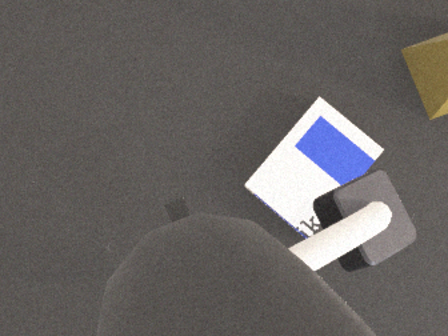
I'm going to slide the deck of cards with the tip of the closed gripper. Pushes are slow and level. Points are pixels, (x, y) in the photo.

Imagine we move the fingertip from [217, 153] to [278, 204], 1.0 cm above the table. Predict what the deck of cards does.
It slides, and turns counterclockwise by about 30° (seen from above).
